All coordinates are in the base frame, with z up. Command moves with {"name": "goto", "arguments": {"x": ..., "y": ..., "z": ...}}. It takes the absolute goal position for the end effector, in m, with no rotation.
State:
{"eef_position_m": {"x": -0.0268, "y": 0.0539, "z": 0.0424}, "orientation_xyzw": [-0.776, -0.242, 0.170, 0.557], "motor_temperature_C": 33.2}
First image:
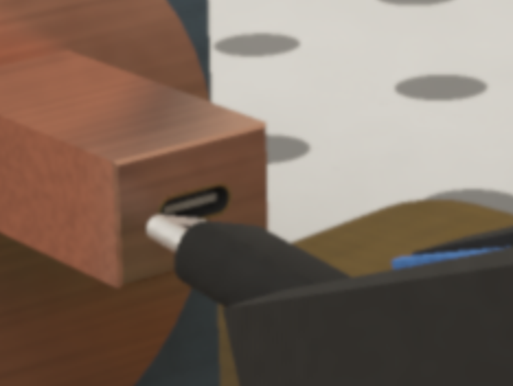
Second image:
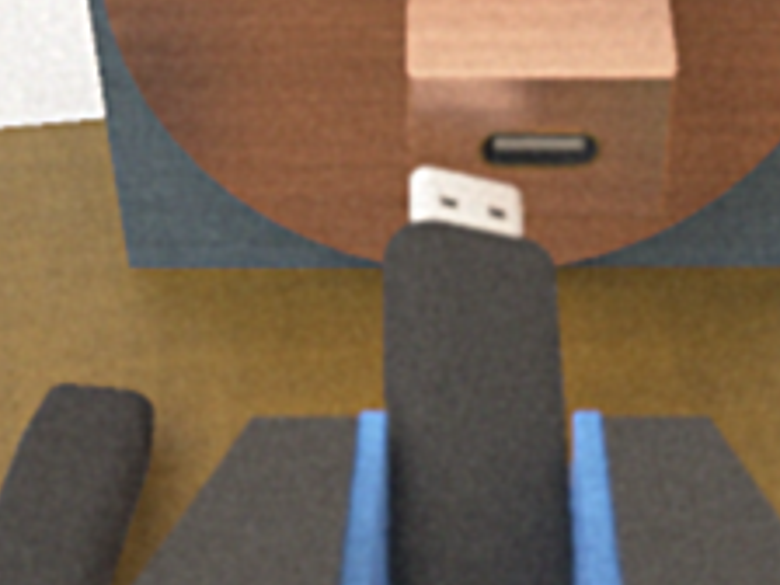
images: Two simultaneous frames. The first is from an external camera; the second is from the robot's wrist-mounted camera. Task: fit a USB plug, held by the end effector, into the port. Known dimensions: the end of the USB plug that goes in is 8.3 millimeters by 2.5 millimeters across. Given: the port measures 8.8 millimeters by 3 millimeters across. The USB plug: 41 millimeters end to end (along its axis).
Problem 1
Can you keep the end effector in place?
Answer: {"name": "goto", "arguments": {"x": -0.0268, "y": 0.0539, "z": 0.0424}}
